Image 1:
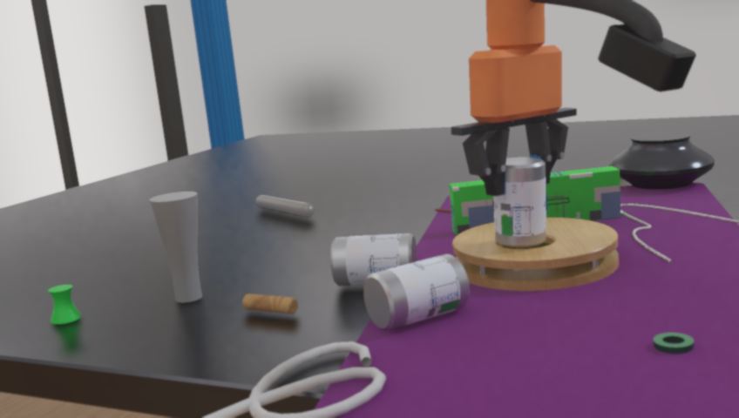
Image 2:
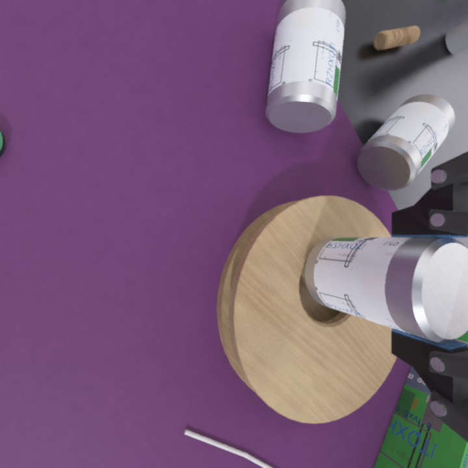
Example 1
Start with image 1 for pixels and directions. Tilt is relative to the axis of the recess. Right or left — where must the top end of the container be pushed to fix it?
It must be pushed to the left.
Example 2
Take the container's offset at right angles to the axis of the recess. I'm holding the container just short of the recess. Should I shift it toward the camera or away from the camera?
I should shift it away from the camera.
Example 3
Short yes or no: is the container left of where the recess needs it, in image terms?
Yes
